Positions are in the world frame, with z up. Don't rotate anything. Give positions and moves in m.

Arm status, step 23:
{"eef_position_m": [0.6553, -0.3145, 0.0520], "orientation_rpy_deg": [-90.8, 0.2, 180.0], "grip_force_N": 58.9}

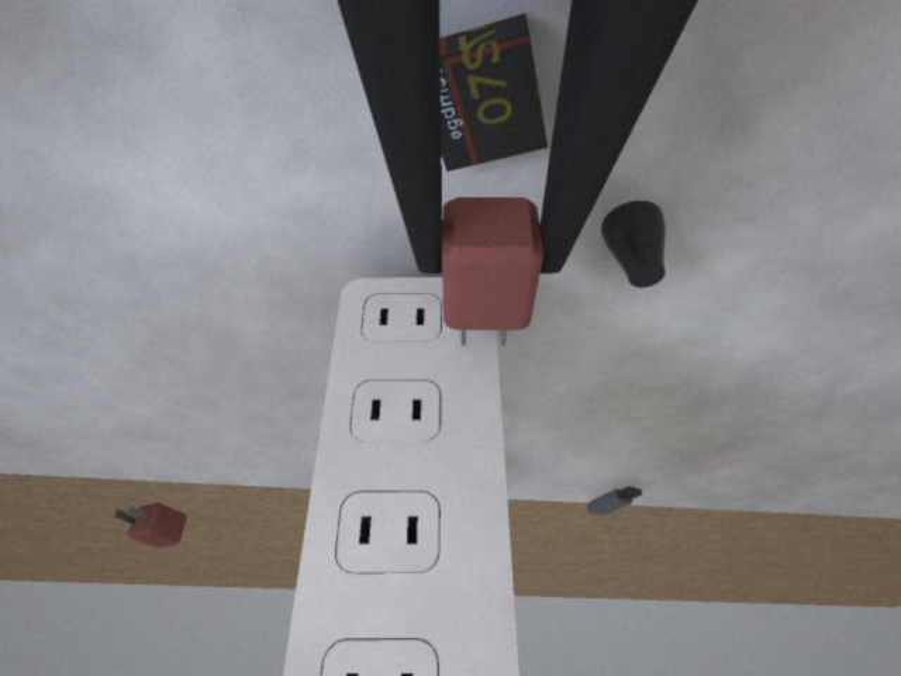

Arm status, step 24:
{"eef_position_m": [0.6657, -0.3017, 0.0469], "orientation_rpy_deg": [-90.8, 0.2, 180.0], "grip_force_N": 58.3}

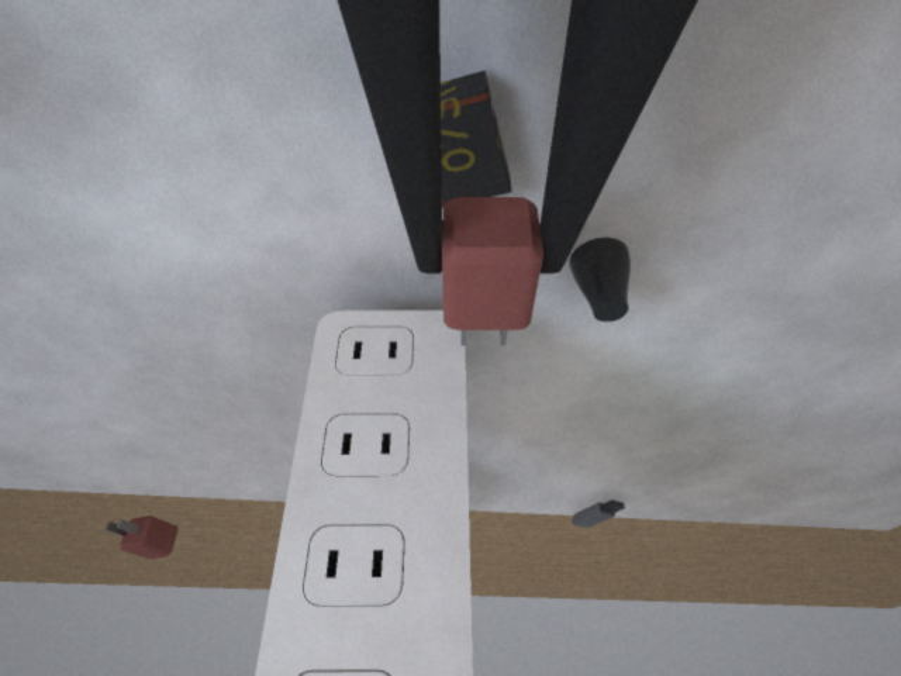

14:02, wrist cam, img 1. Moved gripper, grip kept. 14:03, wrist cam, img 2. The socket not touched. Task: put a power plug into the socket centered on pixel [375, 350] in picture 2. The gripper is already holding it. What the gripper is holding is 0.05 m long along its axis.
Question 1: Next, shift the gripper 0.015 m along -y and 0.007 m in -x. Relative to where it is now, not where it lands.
[-0.0070, -0.0150, 0.0000]
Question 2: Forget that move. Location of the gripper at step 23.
[0.6553, -0.3145, 0.0520]
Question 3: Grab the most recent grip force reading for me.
58.3 N
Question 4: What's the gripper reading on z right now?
0.0469
